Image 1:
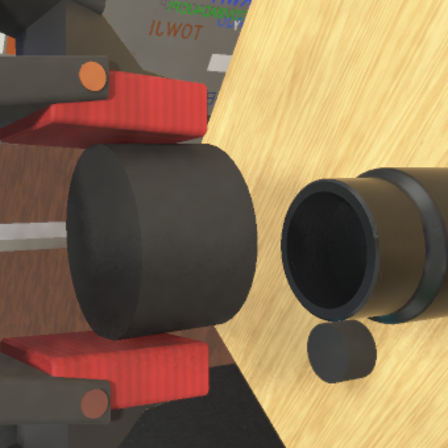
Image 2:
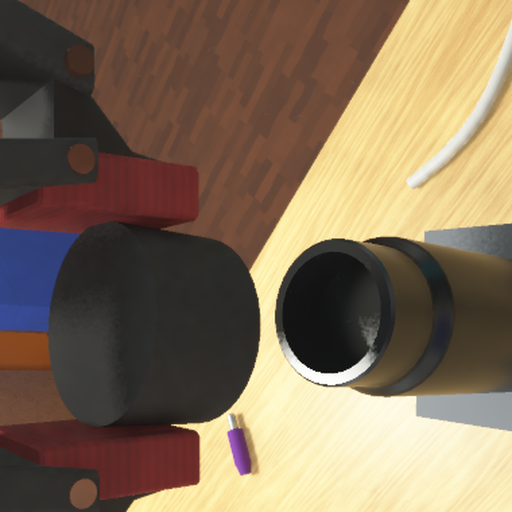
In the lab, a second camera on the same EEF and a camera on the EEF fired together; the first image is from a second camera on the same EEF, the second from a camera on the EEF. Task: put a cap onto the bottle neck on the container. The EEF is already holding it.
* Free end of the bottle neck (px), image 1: (323, 250)
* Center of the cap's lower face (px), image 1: (204, 234)
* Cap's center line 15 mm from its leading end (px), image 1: (136, 239)
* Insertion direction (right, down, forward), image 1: [0.89, -0.05, 0.46]
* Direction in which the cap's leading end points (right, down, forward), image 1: [0.89, -0.07, 0.46]
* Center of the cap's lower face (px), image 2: (195, 330)
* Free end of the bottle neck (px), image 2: (327, 312)
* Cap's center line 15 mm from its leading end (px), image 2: (131, 325)
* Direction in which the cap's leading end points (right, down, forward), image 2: [0.81, 0.06, 0.58]
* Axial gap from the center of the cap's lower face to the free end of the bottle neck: 34.1 mm
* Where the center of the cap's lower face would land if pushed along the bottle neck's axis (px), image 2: (312, 335)
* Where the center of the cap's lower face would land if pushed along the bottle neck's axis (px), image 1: (335, 227)
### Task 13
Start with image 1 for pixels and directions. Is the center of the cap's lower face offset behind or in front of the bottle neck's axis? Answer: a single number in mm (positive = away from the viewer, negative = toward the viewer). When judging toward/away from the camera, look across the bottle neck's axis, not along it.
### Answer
-4.5
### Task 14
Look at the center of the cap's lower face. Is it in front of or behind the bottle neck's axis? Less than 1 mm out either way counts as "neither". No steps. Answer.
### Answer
In front
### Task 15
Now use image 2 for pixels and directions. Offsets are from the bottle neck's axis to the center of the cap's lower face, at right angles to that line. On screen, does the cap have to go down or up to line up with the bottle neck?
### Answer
Up
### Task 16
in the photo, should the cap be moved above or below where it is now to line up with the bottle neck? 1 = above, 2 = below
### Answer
1
